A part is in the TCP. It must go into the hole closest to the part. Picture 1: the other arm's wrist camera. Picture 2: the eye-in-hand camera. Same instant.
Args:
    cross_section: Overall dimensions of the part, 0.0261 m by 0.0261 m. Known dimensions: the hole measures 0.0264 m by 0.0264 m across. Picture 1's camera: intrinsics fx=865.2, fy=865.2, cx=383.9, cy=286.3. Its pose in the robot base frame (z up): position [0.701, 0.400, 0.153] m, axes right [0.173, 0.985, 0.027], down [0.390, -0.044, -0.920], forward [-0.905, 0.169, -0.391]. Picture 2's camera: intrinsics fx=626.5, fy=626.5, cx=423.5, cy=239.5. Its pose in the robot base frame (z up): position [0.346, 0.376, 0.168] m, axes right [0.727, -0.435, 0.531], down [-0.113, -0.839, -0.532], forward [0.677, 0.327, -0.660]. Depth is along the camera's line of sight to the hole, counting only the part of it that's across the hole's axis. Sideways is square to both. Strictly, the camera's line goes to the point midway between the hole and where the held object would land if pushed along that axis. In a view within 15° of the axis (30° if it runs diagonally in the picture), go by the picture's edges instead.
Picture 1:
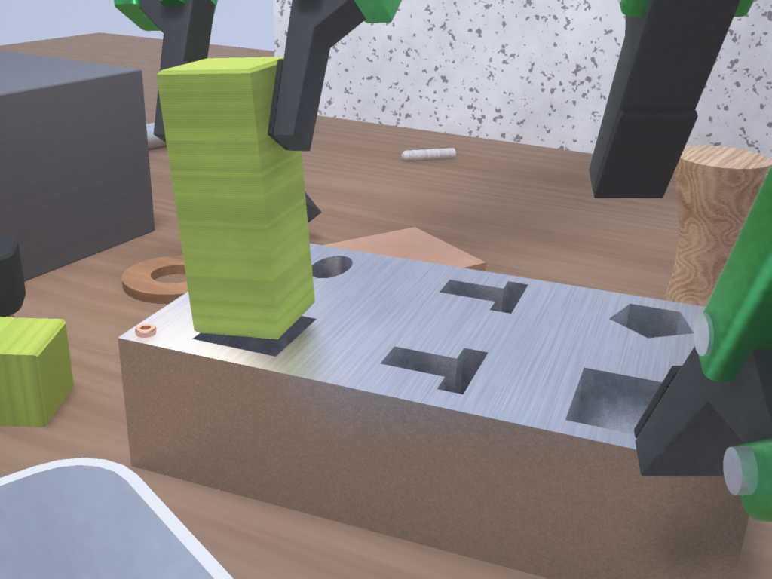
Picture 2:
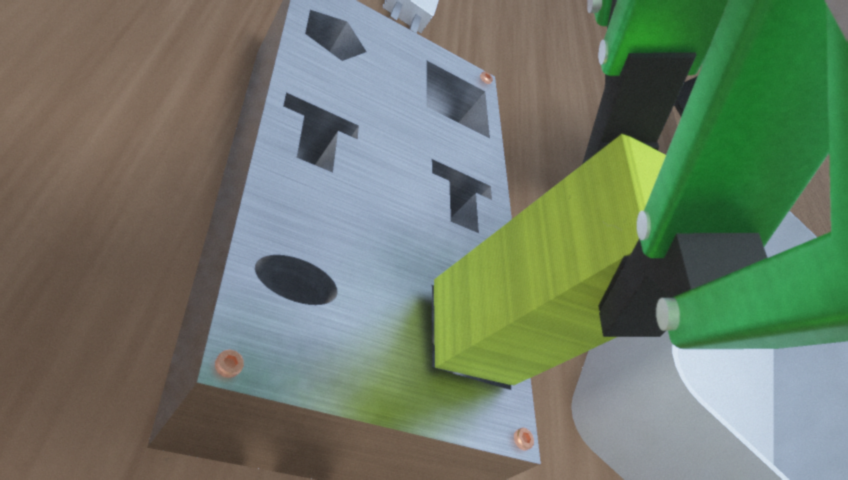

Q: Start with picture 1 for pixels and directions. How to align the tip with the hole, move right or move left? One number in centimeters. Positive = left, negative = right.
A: 0.03
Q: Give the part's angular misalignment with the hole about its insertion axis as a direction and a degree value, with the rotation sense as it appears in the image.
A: anticlockwise 3.2 deg
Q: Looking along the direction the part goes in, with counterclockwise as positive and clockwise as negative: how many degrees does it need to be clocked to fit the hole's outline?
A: -3.2°
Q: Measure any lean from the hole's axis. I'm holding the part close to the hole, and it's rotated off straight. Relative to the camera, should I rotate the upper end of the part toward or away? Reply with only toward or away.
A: toward
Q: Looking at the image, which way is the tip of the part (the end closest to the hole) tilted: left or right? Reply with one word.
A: right
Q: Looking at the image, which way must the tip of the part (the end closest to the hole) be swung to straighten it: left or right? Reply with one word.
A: left
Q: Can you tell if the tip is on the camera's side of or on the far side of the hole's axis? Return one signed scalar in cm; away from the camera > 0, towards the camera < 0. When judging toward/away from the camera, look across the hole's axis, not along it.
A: 0.15
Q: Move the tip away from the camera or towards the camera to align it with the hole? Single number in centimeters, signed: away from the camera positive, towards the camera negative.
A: -0.15
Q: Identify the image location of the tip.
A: x=256, y=318
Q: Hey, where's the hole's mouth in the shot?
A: x=256, y=328
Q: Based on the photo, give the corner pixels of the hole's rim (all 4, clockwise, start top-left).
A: x=191, y=339, x=238, y=303, x=316, y=318, x=275, y=356
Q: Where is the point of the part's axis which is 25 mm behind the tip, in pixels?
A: x=247, y=236
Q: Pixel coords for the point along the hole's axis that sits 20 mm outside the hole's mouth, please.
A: x=253, y=264
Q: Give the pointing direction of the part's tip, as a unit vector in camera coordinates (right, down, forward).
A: [0.06, 0.93, 0.36]
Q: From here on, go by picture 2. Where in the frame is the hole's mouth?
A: x=471, y=336
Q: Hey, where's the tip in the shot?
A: x=471, y=333
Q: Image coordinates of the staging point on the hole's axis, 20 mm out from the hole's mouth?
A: x=515, y=304
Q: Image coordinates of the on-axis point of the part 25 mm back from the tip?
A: x=529, y=298
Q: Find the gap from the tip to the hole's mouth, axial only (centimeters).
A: 0.24
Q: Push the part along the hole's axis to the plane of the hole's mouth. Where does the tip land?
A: x=466, y=336
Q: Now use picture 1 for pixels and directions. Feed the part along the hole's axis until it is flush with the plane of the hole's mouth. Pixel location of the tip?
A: x=257, y=326
